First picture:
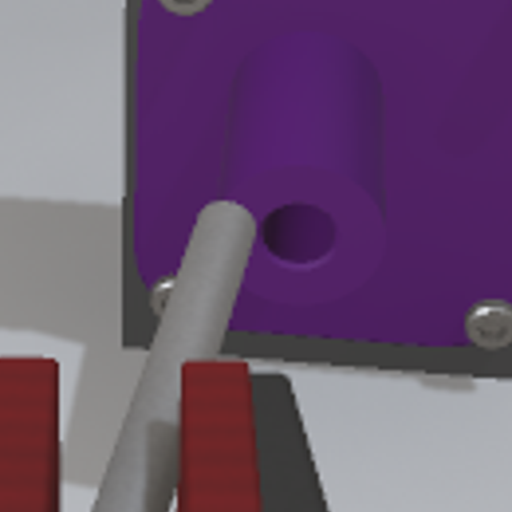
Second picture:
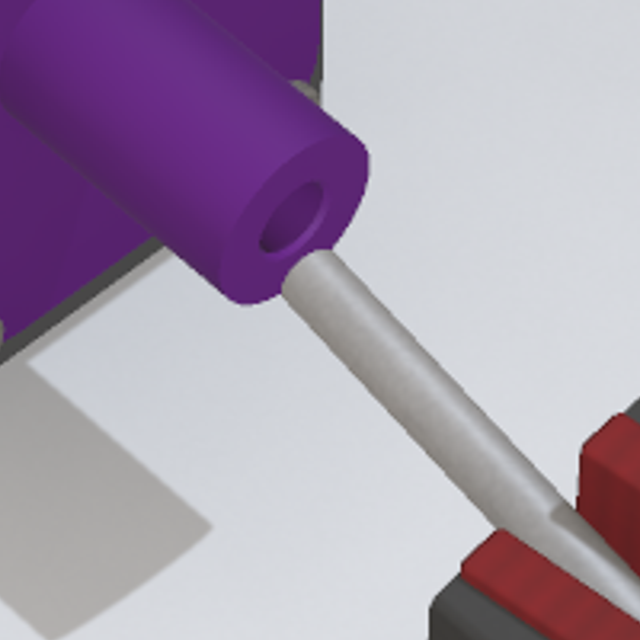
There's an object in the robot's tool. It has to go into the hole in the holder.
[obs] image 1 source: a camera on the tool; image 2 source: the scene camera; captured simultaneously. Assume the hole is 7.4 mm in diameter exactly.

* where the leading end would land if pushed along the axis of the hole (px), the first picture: (232, 174)
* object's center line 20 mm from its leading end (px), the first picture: (183, 353)
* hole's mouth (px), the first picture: (298, 237)
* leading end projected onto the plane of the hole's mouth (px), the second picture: (233, 212)
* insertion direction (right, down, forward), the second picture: [-0.69, -0.60, 0.40]
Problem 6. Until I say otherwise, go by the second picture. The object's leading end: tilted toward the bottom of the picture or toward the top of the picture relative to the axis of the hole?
up
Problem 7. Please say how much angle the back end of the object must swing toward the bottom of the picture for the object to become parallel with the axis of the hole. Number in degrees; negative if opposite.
-6
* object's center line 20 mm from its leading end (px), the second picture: (455, 432)
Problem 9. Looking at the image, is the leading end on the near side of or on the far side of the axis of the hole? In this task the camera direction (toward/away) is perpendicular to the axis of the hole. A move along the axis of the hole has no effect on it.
near side
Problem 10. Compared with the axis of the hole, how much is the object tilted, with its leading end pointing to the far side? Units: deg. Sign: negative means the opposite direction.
3
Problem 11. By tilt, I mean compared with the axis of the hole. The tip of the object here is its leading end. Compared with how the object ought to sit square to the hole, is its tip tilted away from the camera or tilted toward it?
Away from the camera
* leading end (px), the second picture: (309, 275)
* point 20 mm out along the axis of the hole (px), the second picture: (459, 357)
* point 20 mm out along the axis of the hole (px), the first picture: (292, 360)
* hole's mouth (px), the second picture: (295, 220)
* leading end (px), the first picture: (226, 226)
